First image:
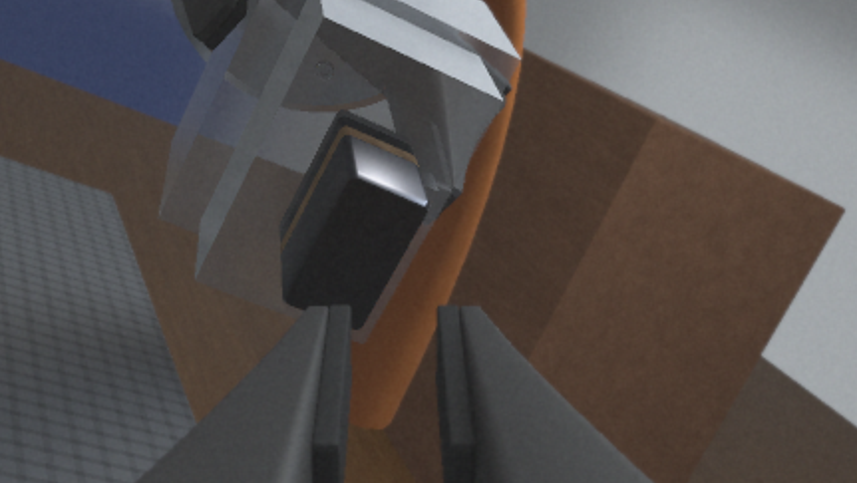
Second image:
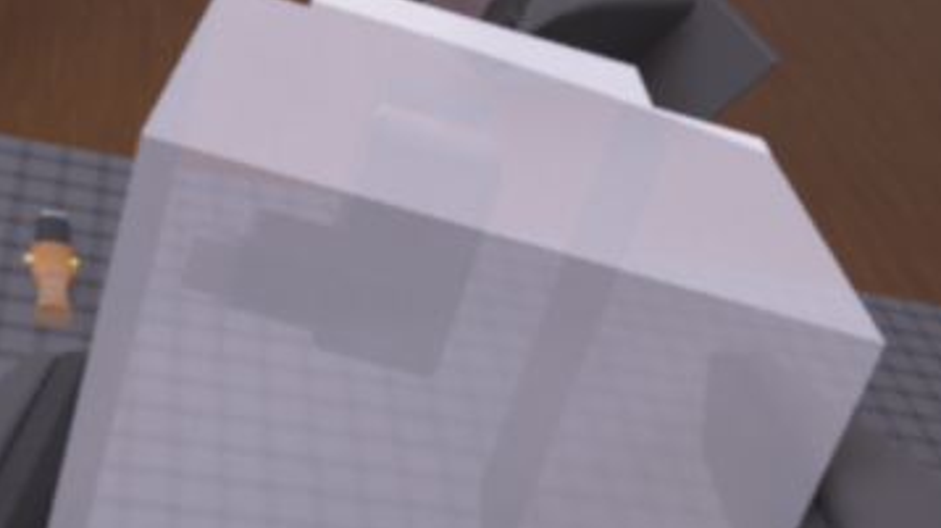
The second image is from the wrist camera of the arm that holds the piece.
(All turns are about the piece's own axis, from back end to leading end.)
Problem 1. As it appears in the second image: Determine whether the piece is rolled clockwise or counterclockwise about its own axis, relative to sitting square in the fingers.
clockwise
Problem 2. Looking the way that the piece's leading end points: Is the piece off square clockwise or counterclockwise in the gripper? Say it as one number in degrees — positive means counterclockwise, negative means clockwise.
-16
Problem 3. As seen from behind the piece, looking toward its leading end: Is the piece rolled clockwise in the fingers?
yes
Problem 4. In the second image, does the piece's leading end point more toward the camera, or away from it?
away
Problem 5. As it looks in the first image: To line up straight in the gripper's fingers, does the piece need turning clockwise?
yes
